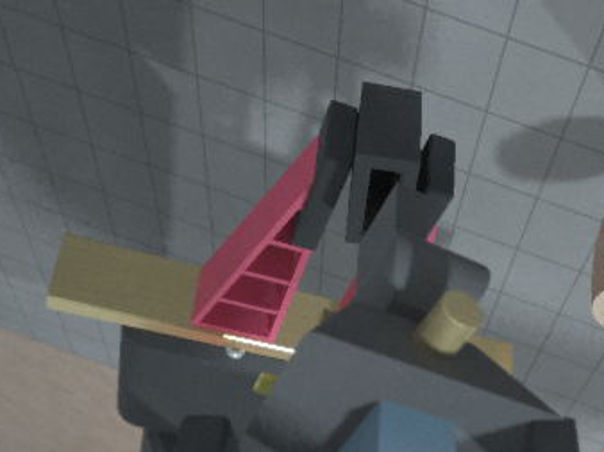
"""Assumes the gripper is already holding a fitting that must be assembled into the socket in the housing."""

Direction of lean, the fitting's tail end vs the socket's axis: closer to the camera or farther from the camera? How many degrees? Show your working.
If it were straight, the fitting would be seen about 40° from end-on
It's seen about 40° from end-on
Its tail end leans 40 - 40 = 0°
So: 0°
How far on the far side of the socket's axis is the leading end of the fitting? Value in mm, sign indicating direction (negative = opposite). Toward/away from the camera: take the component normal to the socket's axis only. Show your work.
Tip at (392, 219), socket at (380, 204)
Gap along the axis ≈ 20.3 mm
Pushed straight in, it lands at (395, 142)
Its miss has a component of 63.1 px closer to the camera
Scale that way ≈ 4.67 px/mm
Offset = 63.1 / 4.67 = 13.5 mm
So: -13.5
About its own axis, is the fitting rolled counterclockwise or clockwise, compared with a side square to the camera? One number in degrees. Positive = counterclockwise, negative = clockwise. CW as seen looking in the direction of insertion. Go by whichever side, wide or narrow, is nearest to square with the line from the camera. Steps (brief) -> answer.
Across its tip, its midline runs from (378, 213) to (405, 225)
Square to the camera, that would run from (376, 218) to (407, 220)
So it's rolled about 24° clockwise
So: -24
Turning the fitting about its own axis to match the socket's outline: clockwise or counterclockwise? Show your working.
Across its tip, its midline runs from (378, 213) to (405, 225)
Matched to the socket, that would run from (376, 217) to (407, 221)
So it's rolled about 18° clockwise
So: Counterclockwise
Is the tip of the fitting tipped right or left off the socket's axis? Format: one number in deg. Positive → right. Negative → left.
0
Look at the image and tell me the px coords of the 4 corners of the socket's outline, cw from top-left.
(370, 170), (400, 175), (389, 236), (362, 232)
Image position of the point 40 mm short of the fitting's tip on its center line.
(382, 424)
